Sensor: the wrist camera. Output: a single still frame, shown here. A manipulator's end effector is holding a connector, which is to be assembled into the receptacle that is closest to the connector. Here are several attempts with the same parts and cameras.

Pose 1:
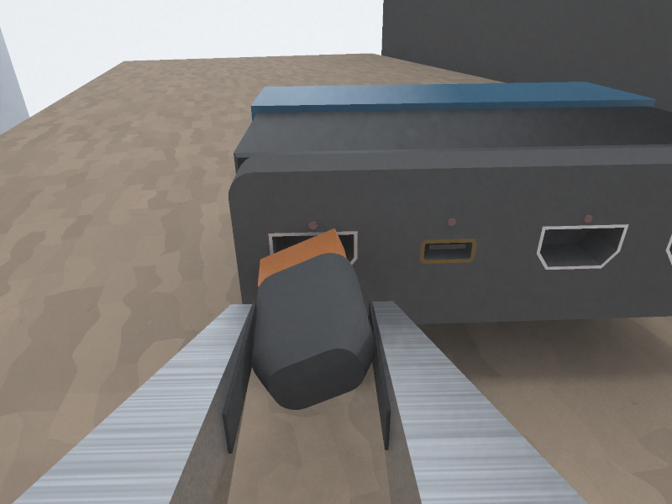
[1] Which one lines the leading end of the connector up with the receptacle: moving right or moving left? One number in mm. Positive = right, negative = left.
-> 2
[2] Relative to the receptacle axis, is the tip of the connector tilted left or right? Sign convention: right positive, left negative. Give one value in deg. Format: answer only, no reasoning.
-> -4
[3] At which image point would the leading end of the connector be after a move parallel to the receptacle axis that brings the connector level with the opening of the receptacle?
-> (306, 255)

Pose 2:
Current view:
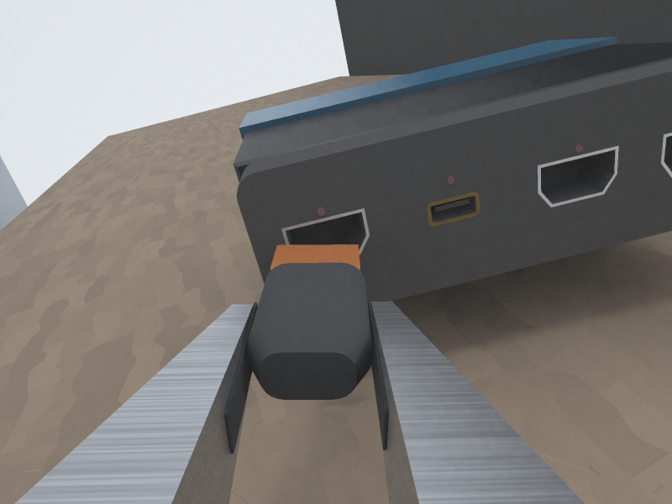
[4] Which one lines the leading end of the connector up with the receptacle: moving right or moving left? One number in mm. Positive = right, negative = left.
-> 4
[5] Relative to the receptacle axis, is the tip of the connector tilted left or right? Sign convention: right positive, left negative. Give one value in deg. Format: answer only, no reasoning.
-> 7
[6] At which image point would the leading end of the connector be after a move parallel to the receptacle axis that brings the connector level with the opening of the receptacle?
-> (315, 250)
